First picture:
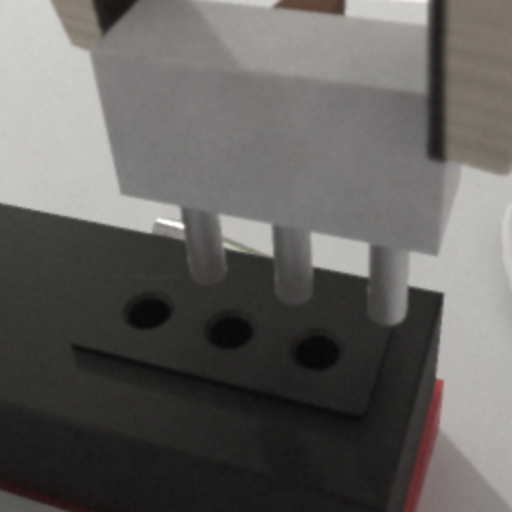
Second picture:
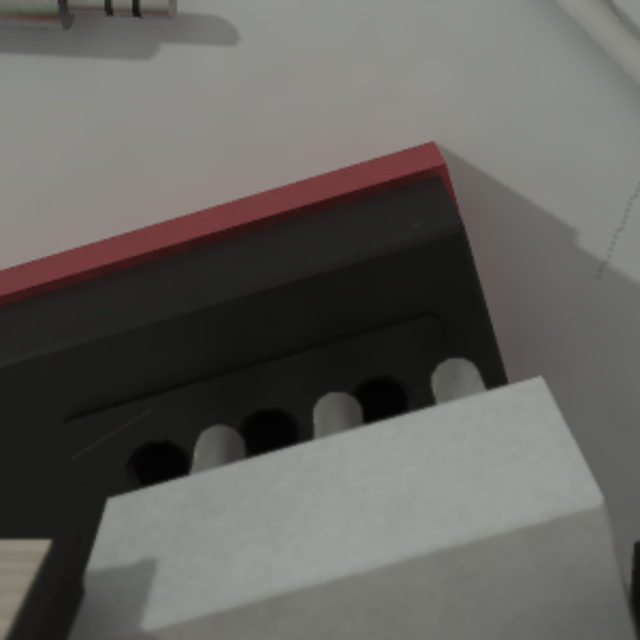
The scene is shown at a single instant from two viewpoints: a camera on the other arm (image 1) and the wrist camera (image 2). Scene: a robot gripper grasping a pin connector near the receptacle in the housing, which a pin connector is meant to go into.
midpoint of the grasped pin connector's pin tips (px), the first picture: (294, 291)
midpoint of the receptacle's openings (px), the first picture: (230, 328)
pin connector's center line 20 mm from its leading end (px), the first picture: (287, 168)
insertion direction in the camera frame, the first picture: [0.06, 0.77, 0.63]
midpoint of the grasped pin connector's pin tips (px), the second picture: (337, 414)
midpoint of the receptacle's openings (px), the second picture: (270, 439)
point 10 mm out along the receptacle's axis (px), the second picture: (268, 488)
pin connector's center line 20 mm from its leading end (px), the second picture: (346, 524)
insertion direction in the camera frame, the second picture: [-0.03, -0.25, 0.97]
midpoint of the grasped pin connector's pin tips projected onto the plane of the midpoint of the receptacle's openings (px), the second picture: (335, 388)
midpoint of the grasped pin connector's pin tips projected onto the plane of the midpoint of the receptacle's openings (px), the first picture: (296, 322)

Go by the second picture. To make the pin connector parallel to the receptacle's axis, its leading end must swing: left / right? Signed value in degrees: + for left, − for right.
0

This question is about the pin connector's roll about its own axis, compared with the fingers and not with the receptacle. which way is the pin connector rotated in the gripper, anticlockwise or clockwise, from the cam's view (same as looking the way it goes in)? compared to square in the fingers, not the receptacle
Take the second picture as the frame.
anticlockwise

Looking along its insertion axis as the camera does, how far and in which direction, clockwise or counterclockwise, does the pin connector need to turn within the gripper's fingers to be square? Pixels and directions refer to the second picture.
It needs to turn 16° clockwise in the fingers.

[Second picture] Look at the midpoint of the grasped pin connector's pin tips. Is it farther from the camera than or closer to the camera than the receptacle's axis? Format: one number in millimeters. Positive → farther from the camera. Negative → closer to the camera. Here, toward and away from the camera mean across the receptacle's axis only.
-6

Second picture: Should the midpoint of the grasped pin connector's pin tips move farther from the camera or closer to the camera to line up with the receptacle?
farther

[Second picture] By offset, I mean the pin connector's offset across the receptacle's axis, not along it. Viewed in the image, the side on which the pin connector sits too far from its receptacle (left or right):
Right

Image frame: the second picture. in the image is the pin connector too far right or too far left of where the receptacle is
too far right

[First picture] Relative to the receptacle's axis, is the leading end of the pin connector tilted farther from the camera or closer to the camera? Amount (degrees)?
0 degrees
